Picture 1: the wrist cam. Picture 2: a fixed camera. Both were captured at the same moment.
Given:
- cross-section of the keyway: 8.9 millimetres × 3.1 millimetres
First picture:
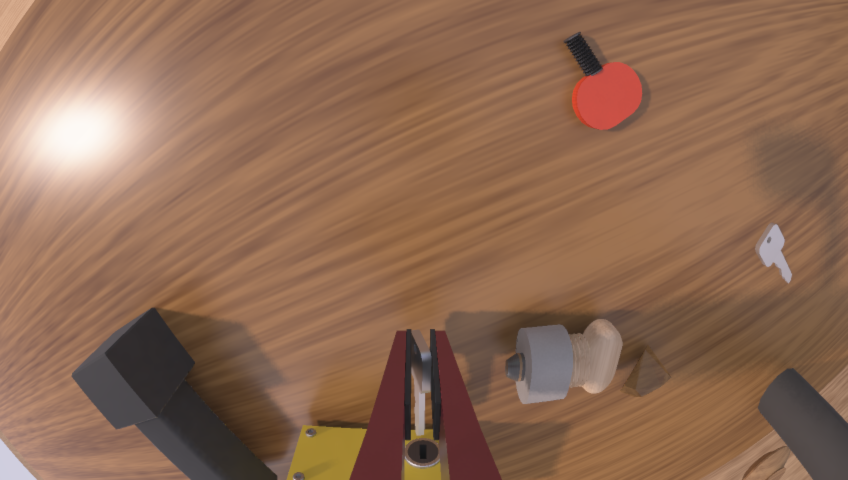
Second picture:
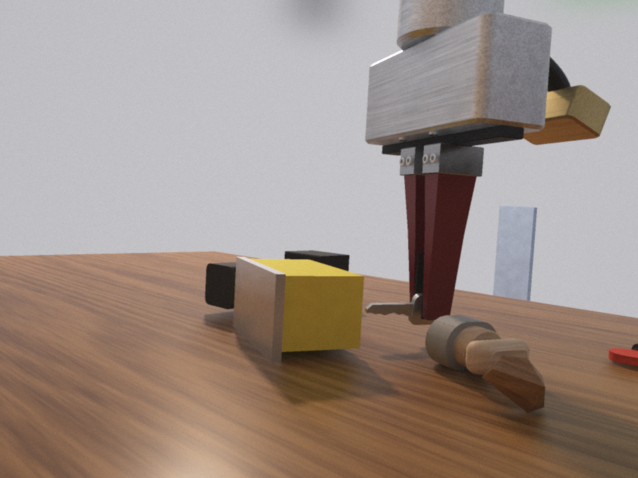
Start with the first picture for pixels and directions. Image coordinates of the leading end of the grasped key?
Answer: (418, 432)
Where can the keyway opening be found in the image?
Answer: (423, 451)
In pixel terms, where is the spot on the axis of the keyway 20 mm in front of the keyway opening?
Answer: (423, 423)
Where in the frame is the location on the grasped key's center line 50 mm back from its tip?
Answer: (419, 341)
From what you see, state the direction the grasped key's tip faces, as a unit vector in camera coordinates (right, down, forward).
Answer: [0.00, 0.93, 0.37]
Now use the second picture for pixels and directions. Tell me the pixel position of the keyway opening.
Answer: (346, 311)
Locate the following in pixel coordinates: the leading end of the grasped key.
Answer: (366, 310)
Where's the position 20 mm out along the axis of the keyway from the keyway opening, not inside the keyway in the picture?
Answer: (377, 310)
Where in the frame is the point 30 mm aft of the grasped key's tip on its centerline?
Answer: (410, 309)
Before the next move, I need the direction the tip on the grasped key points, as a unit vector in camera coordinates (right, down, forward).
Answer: [-0.93, -0.03, -0.37]
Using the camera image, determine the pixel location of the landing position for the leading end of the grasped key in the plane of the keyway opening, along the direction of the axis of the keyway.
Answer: (345, 310)
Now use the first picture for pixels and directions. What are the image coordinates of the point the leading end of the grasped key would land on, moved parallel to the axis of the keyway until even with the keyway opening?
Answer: (418, 451)
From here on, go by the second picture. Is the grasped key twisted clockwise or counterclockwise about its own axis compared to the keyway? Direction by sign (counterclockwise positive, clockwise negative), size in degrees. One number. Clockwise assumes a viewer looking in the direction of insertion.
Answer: 15
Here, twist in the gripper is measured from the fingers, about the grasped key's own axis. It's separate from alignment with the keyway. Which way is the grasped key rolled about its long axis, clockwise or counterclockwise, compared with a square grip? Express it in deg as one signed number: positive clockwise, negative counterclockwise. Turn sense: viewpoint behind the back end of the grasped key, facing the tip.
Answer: -15
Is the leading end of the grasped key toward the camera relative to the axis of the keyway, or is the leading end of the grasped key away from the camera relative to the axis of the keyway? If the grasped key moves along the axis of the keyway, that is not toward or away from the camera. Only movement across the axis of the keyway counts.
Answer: away
